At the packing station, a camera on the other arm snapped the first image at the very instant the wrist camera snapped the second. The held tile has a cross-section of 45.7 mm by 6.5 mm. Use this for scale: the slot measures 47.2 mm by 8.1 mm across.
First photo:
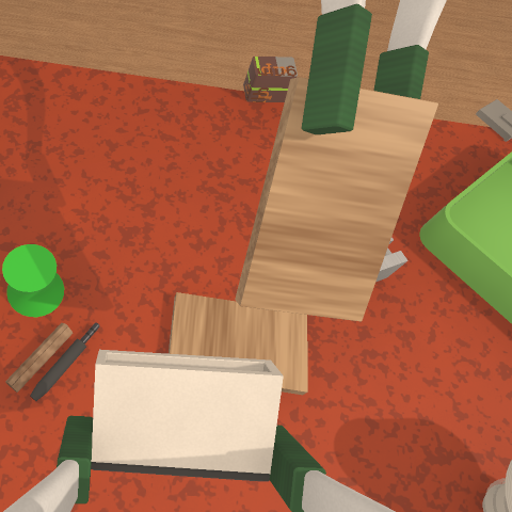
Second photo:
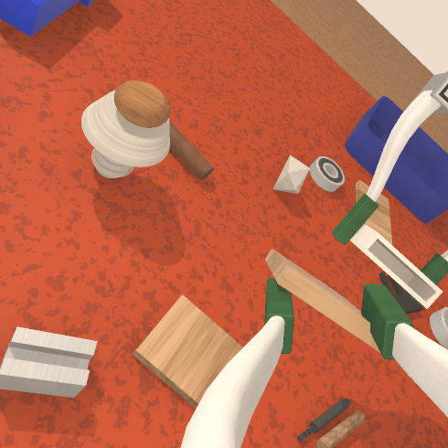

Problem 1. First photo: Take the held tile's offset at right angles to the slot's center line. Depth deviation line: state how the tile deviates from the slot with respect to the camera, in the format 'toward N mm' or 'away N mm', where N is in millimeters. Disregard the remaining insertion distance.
away 46.3 mm
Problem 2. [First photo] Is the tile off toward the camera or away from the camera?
away from the camera
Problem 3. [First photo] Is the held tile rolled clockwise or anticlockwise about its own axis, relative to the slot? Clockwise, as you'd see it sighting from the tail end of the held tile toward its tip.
Anticlockwise
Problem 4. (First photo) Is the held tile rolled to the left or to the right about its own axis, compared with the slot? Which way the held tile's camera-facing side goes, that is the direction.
Right
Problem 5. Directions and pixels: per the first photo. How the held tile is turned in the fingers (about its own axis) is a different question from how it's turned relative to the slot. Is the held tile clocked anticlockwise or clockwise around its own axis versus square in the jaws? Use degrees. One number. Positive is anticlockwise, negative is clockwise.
-30
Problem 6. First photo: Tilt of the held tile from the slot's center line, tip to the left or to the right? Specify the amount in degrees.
8° left
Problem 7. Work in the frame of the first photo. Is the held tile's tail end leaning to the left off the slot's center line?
No
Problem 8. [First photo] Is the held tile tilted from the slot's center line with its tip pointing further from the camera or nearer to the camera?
Further
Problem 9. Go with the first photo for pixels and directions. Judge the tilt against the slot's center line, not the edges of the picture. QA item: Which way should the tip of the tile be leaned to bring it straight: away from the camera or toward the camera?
The tip should be leaned 5° toward the camera.
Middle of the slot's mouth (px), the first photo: (186, 362)
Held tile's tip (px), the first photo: (298, 310)
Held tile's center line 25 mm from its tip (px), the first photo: (318, 243)
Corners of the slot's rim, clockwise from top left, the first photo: (107, 352), (264, 362), (271, 371), (105, 361)
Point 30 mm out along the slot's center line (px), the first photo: (195, 260)
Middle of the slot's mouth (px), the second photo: (402, 271)
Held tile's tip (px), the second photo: (304, 278)
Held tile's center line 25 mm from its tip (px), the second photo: (313, 287)
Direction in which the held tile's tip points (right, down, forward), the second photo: [-0.11, 0.06, 0.99]
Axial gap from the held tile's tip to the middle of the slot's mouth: 9.2 mm
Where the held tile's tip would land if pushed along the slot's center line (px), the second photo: (301, 272)
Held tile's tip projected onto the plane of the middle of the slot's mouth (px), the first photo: (294, 335)
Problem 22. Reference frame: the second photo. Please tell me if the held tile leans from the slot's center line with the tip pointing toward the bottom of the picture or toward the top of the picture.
Down
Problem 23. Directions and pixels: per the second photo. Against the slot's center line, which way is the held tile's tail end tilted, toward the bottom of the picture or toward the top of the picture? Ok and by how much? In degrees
9° up
